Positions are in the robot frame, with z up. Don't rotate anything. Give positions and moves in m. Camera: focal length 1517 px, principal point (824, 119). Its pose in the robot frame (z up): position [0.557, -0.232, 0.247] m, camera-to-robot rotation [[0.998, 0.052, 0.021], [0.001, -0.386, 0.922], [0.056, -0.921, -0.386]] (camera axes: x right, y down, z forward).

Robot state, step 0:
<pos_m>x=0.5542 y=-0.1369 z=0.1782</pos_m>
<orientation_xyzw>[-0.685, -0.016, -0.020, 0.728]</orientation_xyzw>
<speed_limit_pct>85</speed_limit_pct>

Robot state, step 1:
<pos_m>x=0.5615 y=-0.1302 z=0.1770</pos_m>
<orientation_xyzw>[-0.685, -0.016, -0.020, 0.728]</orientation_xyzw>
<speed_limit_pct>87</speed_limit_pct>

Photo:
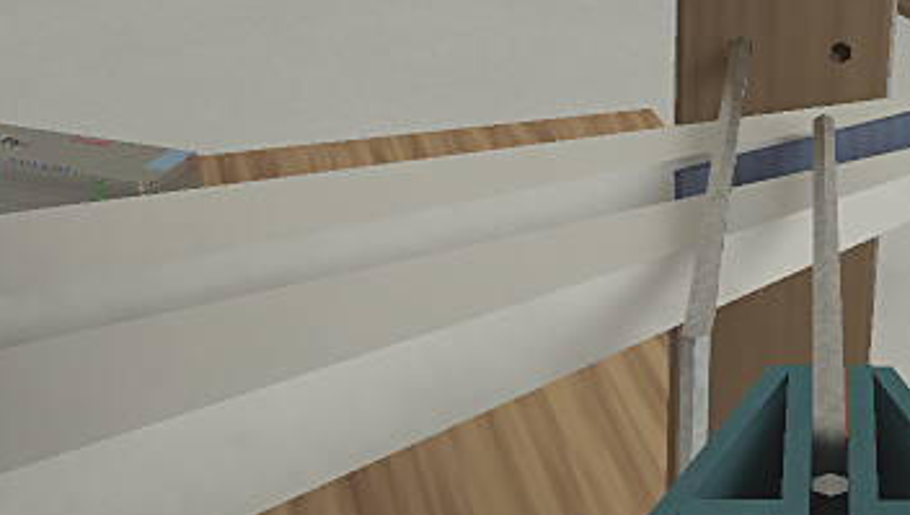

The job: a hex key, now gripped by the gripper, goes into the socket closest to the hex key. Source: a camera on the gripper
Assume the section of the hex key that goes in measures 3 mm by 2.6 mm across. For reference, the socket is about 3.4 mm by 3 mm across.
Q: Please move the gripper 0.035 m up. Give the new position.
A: x=0.5615 y=-0.1302 z=0.2120

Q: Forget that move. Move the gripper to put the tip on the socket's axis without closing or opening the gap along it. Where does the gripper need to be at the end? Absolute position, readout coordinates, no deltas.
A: x=0.5639 y=-0.1302 z=0.1768

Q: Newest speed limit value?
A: 87%

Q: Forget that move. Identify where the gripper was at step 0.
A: x=0.5542 y=-0.1369 z=0.1782

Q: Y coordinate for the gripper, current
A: -0.1302
